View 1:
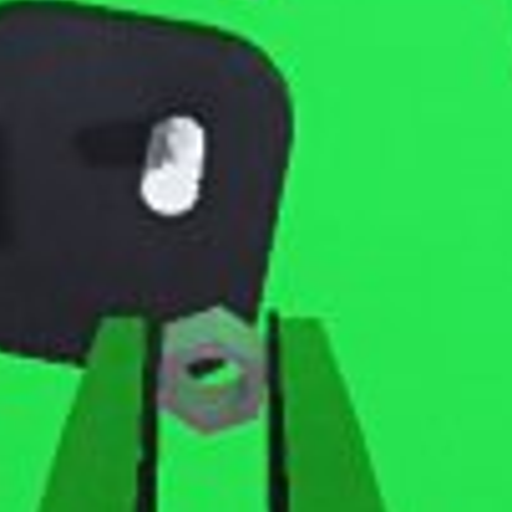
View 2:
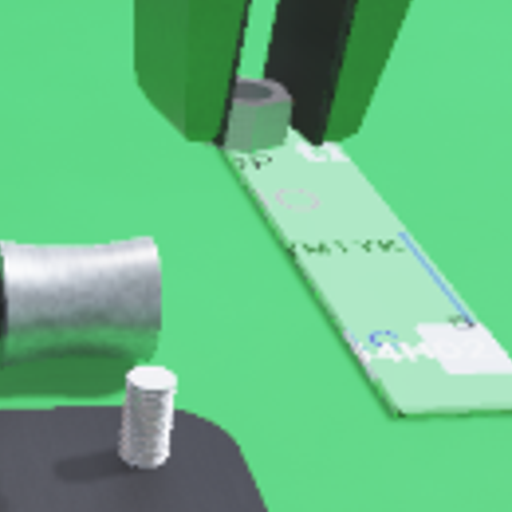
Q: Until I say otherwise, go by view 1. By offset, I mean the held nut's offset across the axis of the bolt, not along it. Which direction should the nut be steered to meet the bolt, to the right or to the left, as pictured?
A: It should be steered to the left.
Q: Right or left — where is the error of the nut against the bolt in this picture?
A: Right
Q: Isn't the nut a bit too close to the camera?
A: Yes
